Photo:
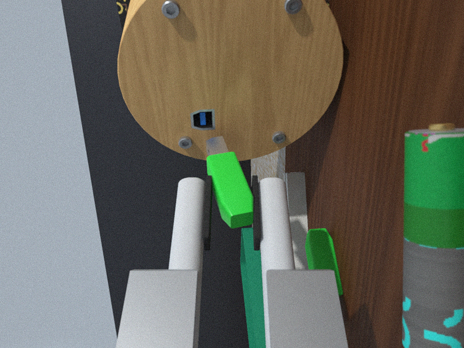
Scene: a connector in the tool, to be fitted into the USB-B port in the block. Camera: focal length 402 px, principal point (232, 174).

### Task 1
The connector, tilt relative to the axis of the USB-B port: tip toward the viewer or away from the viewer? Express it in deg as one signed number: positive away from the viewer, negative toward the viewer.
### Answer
+1
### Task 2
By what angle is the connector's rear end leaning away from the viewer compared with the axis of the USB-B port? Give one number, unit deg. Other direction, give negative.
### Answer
-1
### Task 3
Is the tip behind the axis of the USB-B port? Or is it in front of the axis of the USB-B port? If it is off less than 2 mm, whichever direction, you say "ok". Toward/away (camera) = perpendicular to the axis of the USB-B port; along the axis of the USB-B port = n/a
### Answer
behind
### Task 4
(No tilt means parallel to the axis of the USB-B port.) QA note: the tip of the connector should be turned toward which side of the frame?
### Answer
Right
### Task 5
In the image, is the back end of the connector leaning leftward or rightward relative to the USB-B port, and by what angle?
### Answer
Rightward, 10°
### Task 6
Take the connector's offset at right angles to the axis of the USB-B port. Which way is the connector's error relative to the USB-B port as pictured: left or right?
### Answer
Right
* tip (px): (214, 144)
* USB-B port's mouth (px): (202, 120)
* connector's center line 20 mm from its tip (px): (225, 175)
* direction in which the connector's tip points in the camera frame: [-0.26, -0.67, 0.70]
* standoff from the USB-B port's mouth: 5.3 mm
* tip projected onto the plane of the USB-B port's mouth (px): (213, 136)
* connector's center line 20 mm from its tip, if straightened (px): (216, 177)
